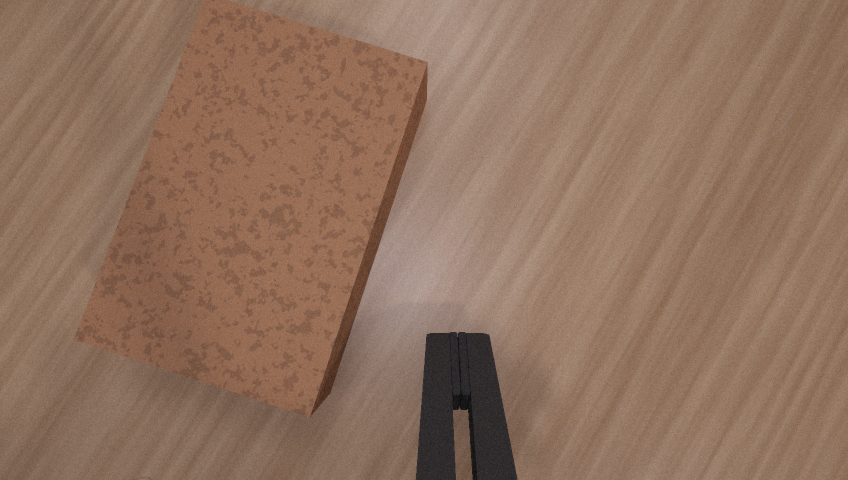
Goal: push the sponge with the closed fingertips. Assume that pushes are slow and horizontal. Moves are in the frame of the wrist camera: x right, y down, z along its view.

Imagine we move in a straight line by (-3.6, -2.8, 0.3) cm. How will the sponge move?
It slides along with almost no turn.
